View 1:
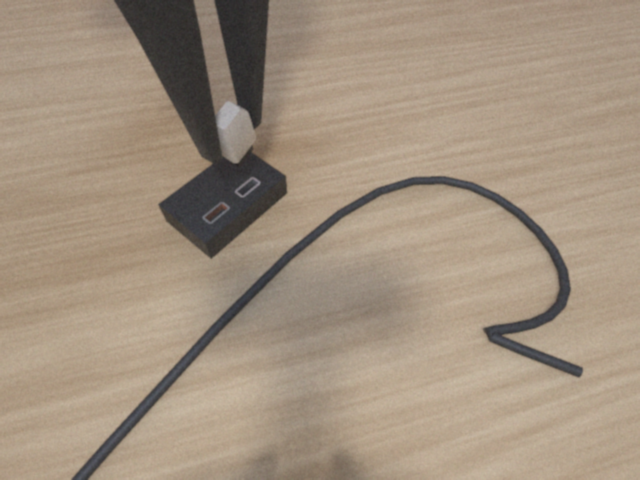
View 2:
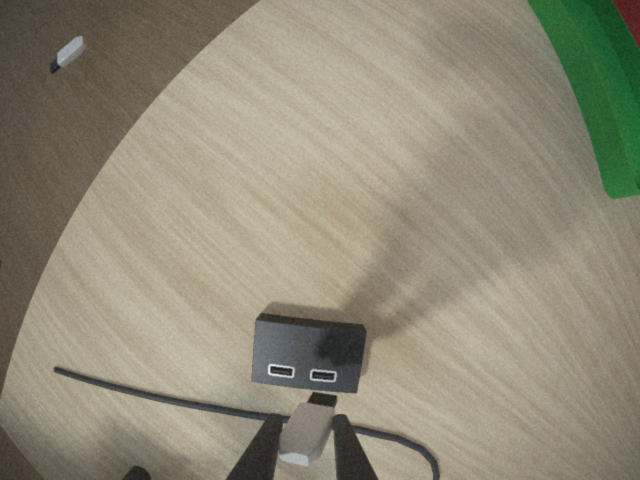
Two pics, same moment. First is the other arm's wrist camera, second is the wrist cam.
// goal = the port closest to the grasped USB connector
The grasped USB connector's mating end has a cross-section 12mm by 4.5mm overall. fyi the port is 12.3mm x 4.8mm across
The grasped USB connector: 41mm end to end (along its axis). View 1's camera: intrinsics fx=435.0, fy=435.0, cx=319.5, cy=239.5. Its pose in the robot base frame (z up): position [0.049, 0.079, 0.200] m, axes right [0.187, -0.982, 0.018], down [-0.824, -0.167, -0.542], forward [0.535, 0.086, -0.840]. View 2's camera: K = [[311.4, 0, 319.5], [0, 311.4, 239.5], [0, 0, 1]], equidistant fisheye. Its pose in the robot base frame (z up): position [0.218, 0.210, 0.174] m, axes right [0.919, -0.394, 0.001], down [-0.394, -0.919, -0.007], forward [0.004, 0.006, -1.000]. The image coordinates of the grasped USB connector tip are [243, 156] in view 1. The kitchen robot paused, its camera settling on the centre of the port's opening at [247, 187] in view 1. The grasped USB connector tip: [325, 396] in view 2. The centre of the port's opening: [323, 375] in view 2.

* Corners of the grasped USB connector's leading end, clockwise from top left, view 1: [246, 144], [254, 149], [239, 167], [232, 163]
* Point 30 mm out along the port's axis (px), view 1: [240, 147]
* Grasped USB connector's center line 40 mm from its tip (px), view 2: [294, 456]
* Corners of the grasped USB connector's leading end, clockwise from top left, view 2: [312, 391], [337, 395], [337, 402], [313, 398]
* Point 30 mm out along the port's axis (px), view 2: [323, 402]
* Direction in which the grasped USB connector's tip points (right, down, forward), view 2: [0.30, -0.17, 0.94]
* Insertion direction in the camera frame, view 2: [0.00, 0.01, 1.00]
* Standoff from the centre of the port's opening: 24 mm
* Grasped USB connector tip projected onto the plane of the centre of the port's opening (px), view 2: [324, 376]
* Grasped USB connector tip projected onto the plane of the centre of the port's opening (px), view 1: [249, 186]

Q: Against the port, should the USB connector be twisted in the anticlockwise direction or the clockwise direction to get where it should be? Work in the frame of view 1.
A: clockwise

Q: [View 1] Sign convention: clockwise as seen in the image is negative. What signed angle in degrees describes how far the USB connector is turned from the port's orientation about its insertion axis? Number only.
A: 6

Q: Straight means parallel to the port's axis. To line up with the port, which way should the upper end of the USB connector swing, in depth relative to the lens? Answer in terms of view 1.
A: Away from the lens

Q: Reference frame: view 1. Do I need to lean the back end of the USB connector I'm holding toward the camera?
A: No.

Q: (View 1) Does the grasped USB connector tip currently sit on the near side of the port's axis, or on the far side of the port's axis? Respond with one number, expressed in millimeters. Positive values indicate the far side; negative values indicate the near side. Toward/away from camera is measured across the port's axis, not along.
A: 0

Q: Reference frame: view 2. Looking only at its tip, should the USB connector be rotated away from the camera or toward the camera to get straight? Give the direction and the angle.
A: Away from the camera, 10°

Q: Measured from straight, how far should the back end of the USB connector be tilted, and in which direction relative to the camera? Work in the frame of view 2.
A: 10°, toward the camera
